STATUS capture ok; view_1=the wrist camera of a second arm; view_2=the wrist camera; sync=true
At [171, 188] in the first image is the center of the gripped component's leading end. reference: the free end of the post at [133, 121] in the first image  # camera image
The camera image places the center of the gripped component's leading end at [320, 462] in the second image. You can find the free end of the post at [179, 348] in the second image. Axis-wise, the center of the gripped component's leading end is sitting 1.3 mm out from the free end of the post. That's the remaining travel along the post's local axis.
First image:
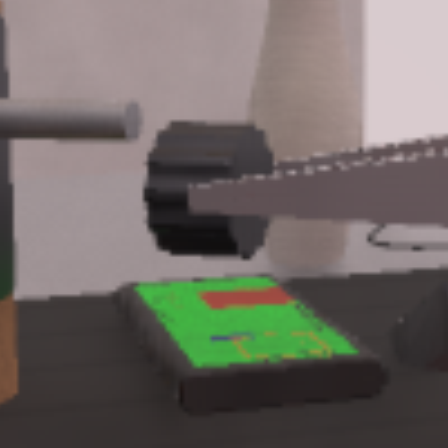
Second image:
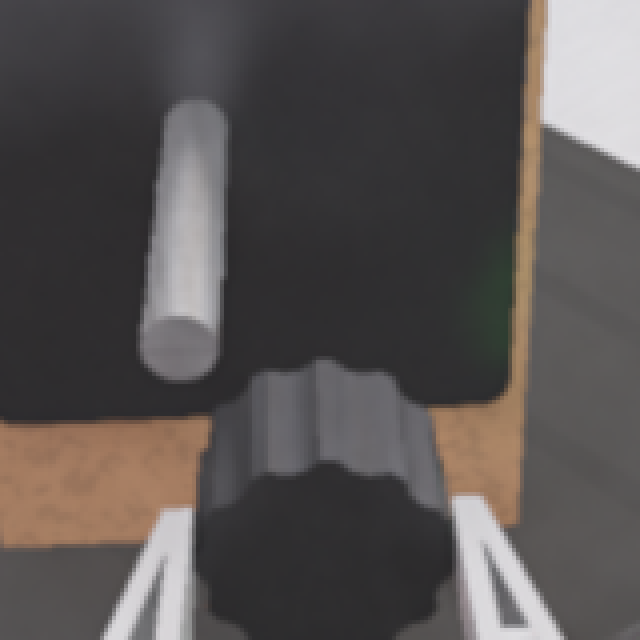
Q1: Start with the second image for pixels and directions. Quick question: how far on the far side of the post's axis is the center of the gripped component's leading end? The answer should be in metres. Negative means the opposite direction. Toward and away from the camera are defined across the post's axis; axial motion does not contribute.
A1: 0.0136
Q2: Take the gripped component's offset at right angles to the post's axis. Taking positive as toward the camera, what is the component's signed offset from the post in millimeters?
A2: -13.6 mm
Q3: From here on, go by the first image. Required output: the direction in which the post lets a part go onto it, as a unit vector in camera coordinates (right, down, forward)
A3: [-0.95, -0.03, 0.31]
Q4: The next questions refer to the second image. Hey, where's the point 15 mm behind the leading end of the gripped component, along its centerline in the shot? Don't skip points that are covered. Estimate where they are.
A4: [324, 552]
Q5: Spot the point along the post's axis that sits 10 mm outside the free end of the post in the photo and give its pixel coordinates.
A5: [174, 404]
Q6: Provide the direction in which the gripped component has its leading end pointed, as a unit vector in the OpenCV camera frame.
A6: [-0.02, -0.65, 0.76]
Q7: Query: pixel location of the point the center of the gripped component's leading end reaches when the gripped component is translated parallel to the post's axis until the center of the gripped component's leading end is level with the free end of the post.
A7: [319, 455]
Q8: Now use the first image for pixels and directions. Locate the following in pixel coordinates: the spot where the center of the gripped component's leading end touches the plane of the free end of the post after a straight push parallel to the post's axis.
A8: [165, 187]
